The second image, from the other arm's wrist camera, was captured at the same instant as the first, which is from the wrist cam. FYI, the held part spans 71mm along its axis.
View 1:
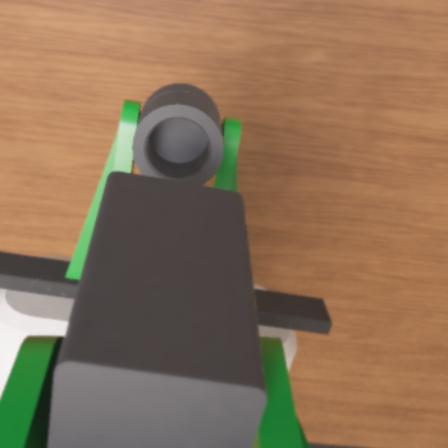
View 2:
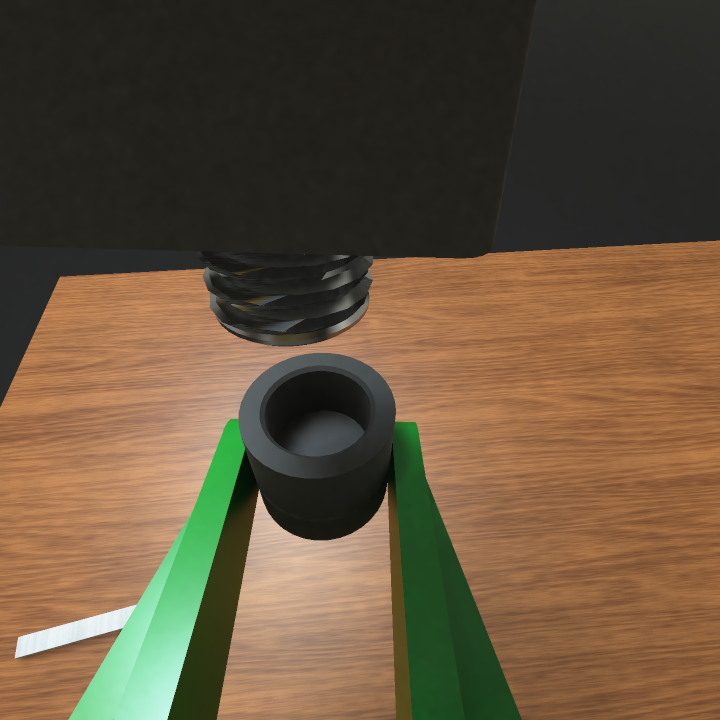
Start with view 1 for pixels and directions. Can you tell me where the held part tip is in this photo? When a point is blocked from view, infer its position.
(167,221)
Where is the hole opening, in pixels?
(177,150)
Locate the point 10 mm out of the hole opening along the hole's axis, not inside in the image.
(176,164)
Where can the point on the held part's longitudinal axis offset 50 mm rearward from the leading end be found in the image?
(157,347)
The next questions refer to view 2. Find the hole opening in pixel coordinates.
(318,407)
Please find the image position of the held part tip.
(293,302)
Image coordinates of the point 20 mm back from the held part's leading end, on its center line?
(269,58)
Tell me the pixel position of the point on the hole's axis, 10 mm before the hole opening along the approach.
(314,364)
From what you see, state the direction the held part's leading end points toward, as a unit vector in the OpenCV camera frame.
[-0.02, 0.77, 0.64]
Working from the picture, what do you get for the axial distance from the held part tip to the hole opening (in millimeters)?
27.3 mm
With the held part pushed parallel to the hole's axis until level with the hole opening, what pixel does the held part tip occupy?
(312,449)
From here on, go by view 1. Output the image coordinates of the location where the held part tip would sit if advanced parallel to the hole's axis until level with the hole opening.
(172,176)
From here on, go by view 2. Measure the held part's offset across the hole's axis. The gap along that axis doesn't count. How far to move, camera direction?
7.8 mm away from the camera.
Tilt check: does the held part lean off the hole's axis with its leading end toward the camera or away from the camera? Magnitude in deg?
Toward, 6°
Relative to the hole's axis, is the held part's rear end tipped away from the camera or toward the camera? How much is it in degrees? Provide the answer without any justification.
Away, 6°
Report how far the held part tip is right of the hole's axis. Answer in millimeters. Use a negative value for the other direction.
-1.6
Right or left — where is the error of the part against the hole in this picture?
Left
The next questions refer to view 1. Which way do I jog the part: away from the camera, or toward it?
toward
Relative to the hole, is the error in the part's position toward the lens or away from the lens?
Away from the lens
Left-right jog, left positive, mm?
-0.7 mm
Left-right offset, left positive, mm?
0.7 mm
